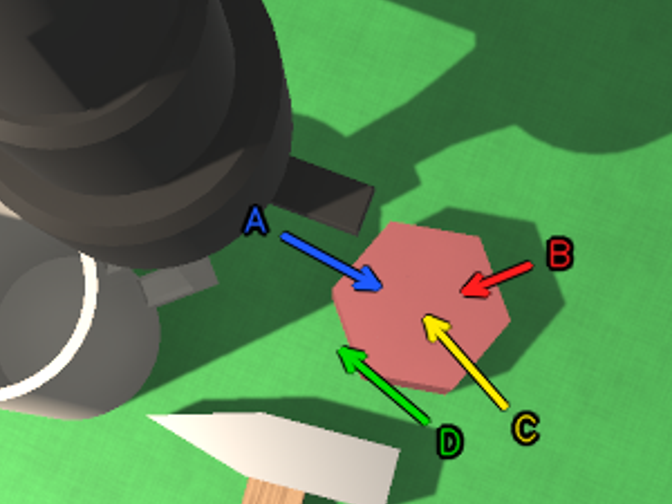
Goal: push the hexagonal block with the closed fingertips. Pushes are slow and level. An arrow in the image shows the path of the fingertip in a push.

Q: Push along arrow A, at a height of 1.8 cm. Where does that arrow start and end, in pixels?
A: From (284, 236) to (376, 286)

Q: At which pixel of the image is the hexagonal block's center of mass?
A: (418, 310)

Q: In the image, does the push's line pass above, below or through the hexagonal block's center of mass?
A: Through it

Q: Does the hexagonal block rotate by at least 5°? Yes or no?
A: No
